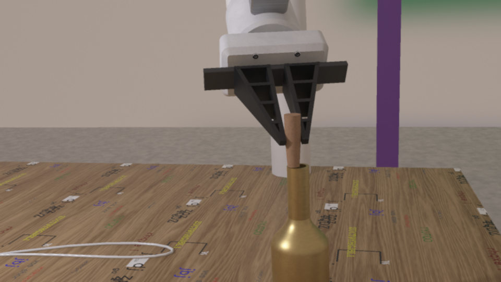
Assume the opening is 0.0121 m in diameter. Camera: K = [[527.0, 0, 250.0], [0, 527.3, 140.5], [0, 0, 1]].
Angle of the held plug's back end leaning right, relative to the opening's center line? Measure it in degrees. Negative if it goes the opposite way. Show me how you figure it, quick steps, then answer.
Tip at (293, 166)
30 mm back along its center line: (292, 125)
If it were straight, that would be at (292, 125)
The difference has a component of 0.0 px right
At about 1.41 px/mm, that's 0.0 / 1.41 = 0.0 mm
Its back end leans asin(0.0 / 30) = 0° that way
=> 0
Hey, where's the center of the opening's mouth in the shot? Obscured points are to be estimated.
(297, 165)
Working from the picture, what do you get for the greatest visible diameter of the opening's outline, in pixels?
17
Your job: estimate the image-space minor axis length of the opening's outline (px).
4
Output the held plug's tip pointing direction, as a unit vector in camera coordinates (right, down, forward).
[0.04, 0.98, 0.22]
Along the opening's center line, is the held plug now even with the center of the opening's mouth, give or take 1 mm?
Yes
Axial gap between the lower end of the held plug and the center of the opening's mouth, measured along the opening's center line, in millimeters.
0.1 mm
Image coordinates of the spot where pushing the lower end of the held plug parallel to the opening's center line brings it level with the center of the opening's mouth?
(293, 166)
